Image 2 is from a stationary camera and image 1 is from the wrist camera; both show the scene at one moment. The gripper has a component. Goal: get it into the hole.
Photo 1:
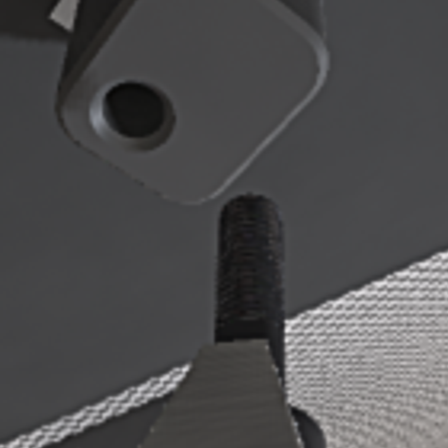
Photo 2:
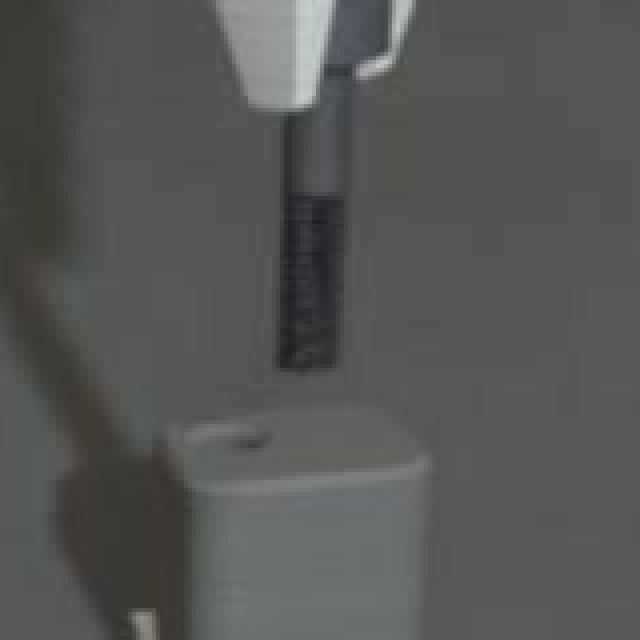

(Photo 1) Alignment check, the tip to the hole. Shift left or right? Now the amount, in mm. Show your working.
Tip at [250, 218], hole at [132, 116]
Gap along the axis ≈ 20.5 mm
Pushed straight in, it lands at [250, 152]
Its miss has a component of 119.7 px right
Scale that way ≈ 5.15 px/mm
Offset = 119.7 / 5.15 = 23.2 mm
Answer: left, 23.2 mm

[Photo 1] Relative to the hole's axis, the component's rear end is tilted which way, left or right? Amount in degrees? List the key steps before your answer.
Tip at [250, 218]
20 mm back along its center line: [250, 293]
If it were straight, that would be at [250, 293]
The difference has a component of 0.0 px left
At about 5.83 px/mm, that's 0.0 / 5.83 = 0.0 mm
Its rear end leans asin(0.0 / 20) = 0° that way
Answer: 0°

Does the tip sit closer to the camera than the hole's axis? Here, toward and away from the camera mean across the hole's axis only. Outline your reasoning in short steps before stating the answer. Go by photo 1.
Photo 1: tip at [250, 218], hole at [132, 116]
Photo 2: tip at [307, 365], hole at [229, 437]
Let g be the gap along the axis, d the offset away from photo 1's camera, and s the offset to the right in photo 1
s ≈ 23.2 mm
In photo 1 it looks 13.8 mm out along the axis: 0.56 g + 0.83 d - 0.09 s = 13.8
In photo 2 it looks 12.5 mm out along the axis: 0.94 g - 0.25 d - 0.23 s = 12.5
Solving: g = 20.4 mm, d = 5.4 mm
Answer: no
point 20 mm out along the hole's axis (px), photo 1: [123, 181]
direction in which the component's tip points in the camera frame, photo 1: [0.00, -0.77, 0.63]
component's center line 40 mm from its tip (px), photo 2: [317, 132]
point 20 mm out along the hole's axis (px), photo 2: [231, 333]
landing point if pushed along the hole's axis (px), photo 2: [302, 475]

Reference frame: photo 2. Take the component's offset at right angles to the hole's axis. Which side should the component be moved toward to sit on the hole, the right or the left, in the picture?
left

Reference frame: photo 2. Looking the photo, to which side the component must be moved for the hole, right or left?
Left
